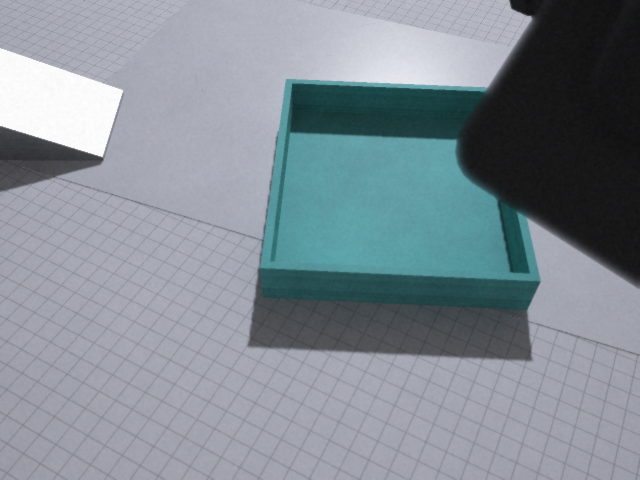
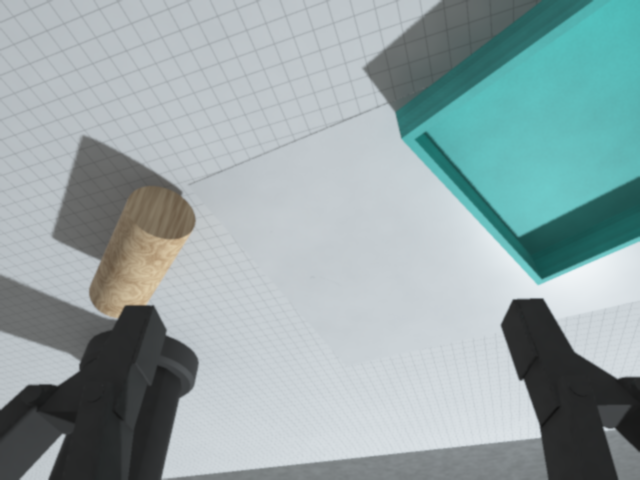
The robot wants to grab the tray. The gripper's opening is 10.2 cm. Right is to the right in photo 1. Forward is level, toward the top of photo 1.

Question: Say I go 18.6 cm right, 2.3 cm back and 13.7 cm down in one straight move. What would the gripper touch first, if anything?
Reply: The table
